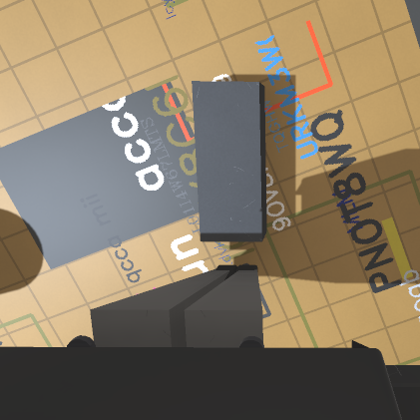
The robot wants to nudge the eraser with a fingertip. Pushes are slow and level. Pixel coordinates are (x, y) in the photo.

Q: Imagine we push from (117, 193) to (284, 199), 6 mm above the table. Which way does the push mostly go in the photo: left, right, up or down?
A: right

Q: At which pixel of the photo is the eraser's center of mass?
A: (232, 163)

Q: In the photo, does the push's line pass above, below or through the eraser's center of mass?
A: Below it

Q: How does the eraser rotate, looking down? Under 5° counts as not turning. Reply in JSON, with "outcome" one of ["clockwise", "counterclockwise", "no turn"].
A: {"outcome": "counterclockwise"}
